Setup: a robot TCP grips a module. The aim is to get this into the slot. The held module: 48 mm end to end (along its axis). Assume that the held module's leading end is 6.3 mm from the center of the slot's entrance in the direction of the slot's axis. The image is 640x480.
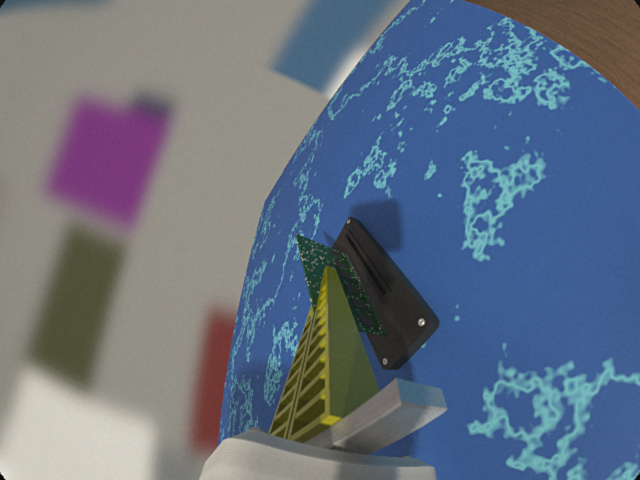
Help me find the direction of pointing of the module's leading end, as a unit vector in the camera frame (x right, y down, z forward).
[0.85, 0.35, 0.40]
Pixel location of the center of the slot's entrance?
(362, 259)
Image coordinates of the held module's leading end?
(364, 288)
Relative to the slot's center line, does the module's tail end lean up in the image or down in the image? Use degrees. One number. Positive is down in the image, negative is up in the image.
-3
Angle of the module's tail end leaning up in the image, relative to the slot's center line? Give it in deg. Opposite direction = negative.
3
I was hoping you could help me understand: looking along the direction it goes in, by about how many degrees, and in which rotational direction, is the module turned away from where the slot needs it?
2° clockwise
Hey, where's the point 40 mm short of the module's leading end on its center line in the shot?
(315, 272)
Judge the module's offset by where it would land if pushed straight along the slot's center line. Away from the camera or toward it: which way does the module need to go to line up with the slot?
away
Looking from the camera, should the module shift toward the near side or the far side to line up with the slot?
Far side
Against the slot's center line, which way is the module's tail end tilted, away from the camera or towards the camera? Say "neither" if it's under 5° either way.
neither
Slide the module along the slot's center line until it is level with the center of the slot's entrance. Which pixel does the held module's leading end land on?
(370, 290)
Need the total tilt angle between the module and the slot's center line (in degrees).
3°
